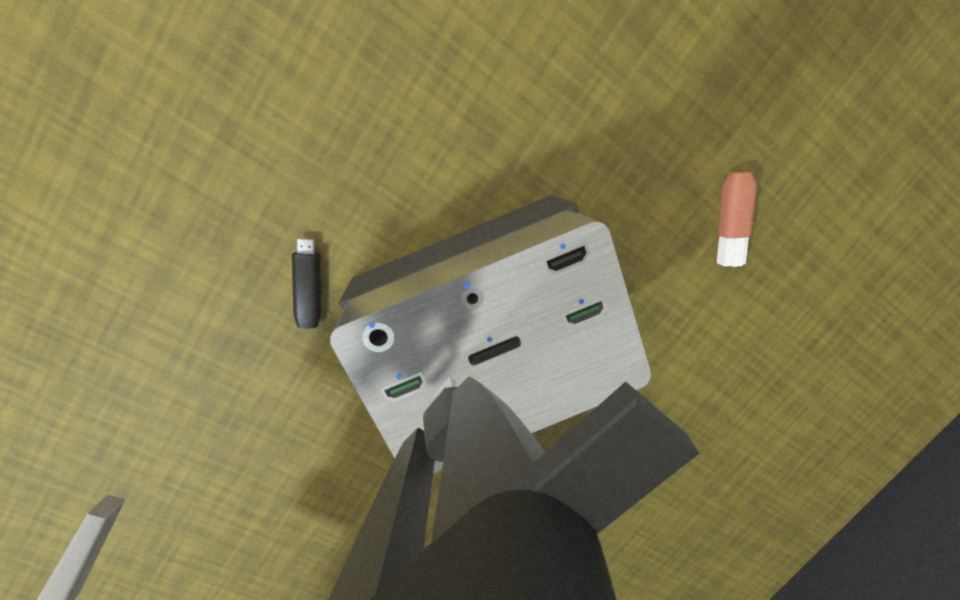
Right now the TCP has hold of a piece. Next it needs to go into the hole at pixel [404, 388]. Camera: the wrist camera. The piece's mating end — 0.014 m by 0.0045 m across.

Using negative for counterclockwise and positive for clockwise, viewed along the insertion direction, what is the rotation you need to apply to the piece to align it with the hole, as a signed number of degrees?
+28°
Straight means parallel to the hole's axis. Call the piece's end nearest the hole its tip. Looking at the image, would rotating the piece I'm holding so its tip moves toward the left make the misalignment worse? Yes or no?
Yes
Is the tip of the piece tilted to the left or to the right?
The tip is tilted to the left.
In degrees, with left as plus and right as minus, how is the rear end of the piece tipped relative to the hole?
-3°
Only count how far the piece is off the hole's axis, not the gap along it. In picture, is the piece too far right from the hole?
Yes
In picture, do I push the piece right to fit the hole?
No
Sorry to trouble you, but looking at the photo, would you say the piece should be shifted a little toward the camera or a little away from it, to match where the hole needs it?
away
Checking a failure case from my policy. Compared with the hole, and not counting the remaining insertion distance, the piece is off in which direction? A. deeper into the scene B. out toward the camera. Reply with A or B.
B
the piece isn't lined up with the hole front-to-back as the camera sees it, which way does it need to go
back, away from the camera
